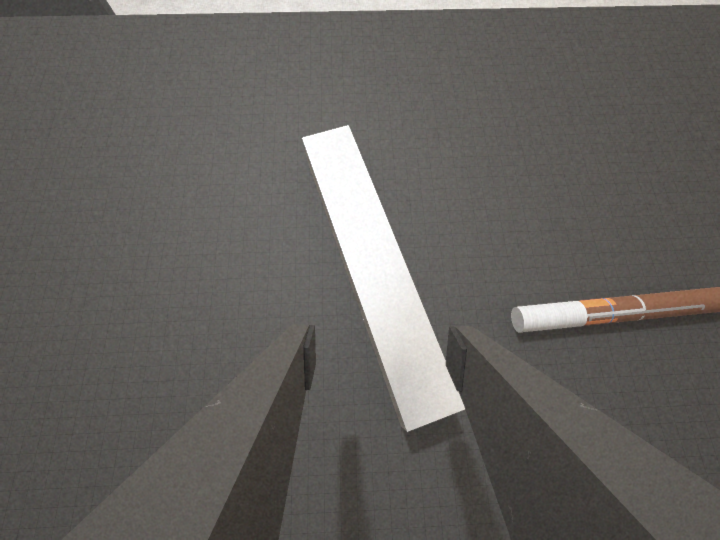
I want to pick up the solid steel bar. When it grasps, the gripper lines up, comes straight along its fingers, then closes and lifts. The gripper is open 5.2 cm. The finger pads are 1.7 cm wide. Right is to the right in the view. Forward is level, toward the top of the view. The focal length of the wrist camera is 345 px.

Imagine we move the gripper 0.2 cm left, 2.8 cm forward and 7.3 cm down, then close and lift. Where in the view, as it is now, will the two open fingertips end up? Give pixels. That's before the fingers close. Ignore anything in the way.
(326, 311) and (410, 312)

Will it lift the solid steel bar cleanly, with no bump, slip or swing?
No

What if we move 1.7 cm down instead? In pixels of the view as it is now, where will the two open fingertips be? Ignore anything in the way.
(319, 348) and (437, 349)

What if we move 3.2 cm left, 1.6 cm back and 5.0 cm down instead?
(262, 386) and (363, 387)

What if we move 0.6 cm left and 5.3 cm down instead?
(315, 355) and (411, 356)

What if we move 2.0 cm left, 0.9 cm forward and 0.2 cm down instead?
(267, 321) and (394, 322)

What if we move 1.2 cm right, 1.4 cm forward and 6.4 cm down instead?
(349, 332) and (437, 333)

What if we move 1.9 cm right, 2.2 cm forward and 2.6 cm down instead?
(361, 303) and (468, 305)

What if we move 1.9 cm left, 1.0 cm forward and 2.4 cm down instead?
(281, 327) and (392, 328)
